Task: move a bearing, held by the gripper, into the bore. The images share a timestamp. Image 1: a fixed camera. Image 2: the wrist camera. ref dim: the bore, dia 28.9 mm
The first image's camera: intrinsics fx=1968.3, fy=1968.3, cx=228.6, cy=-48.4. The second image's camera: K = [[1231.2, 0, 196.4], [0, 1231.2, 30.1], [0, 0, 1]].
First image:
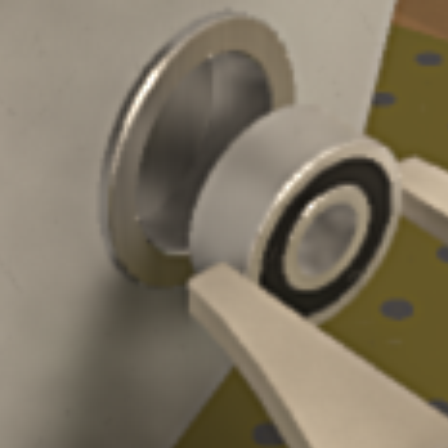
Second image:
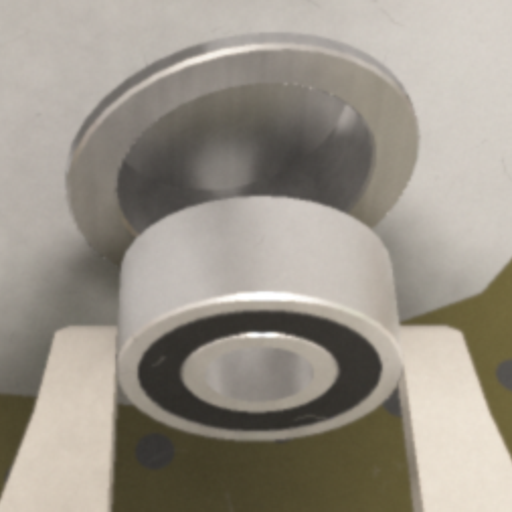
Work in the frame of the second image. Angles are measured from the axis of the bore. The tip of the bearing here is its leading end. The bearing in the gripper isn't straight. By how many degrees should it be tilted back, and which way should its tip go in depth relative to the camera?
1.6°, tip away from the camera
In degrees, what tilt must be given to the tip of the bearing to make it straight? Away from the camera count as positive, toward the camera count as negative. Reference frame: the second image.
+1.6°
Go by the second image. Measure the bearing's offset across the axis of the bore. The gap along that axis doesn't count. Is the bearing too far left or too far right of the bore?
left
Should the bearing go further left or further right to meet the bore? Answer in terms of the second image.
right
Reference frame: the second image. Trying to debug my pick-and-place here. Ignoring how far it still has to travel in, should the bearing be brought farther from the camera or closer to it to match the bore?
Closer
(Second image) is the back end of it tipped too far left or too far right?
left
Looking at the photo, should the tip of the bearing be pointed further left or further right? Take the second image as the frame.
It should be pointed further left.
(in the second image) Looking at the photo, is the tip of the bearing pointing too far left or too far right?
It's pointing too far right.
